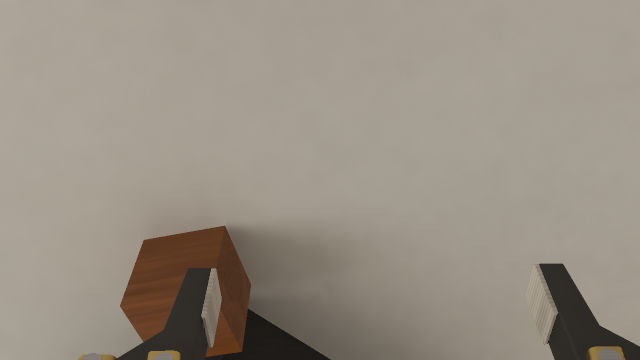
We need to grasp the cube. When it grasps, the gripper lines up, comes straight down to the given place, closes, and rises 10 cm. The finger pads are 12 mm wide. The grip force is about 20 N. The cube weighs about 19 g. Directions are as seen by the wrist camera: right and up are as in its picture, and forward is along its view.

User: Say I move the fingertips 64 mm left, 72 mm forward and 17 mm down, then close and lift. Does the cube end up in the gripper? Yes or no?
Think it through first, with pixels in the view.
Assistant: Open fingertips: (81, 295) and (289, 293)
Their height above the table: 9 mm
Way in: clear.
The fingers overlap it by 23 mm from their tips.
Width at the pads: 32 mm
Once gripped, the pads press on it head-on.
Weight: about 19 g
Center of mass: (191, 294), 9 mm horizontally from the middle of where it's gripped
The pads can hold that.
Answer: Yes
